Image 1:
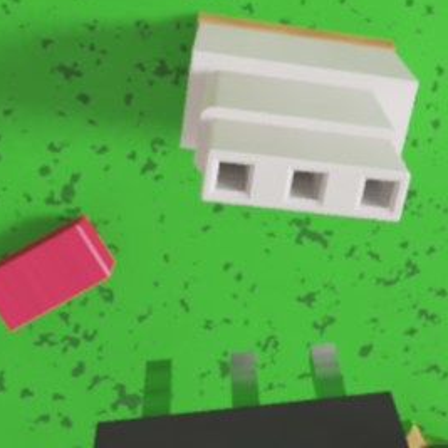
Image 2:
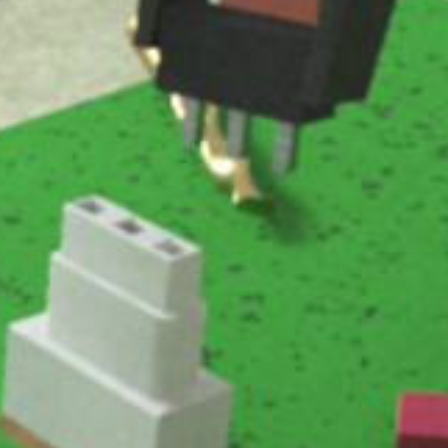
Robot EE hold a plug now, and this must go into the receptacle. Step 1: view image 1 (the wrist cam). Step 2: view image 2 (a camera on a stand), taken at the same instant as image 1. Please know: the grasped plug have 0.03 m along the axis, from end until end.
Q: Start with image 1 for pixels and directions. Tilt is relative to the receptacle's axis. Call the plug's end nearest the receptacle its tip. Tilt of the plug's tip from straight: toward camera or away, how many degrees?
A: Toward, 6°
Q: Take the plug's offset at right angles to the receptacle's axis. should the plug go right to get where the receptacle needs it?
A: yes
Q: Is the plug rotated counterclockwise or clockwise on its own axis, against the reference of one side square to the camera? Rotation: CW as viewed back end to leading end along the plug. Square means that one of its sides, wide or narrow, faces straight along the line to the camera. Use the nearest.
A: clockwise
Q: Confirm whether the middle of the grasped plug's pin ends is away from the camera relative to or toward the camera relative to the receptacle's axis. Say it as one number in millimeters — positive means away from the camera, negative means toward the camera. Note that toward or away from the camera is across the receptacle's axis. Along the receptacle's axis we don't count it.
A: 20
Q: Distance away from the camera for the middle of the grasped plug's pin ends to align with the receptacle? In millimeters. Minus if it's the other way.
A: -20
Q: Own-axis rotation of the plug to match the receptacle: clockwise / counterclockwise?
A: clockwise
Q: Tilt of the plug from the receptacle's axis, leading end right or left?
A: left
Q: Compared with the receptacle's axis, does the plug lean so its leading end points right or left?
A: left
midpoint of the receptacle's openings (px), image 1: (306,187)
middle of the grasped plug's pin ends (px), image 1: (242,360)
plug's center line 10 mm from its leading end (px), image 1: (247,427)
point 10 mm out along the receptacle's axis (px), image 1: (313,224)
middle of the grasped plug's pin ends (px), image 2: (237,156)
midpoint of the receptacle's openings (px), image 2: (132,226)
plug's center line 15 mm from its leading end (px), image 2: (244,87)
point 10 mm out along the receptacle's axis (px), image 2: (136,182)
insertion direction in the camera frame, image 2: [-0.07, 0.90, 0.43]
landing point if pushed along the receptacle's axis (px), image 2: (230,214)
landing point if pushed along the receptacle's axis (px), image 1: (242,296)
